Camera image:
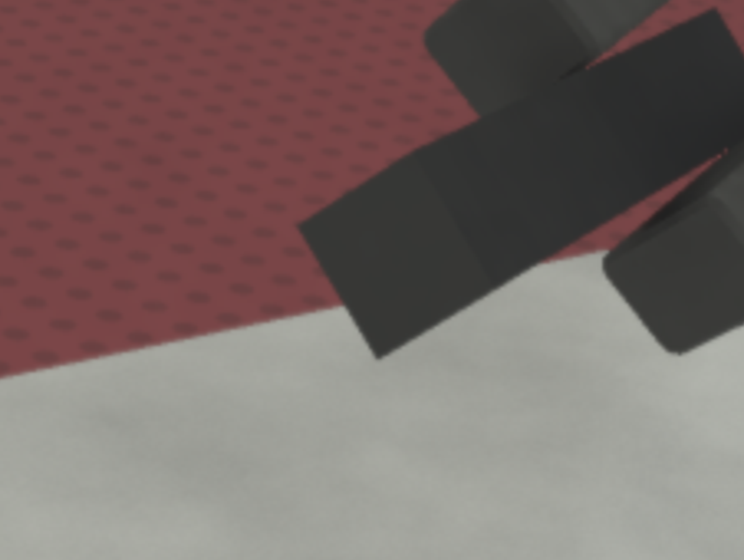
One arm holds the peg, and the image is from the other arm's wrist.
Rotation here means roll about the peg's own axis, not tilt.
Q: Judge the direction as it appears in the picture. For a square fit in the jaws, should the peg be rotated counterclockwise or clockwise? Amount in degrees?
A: 5 deg counterclockwise
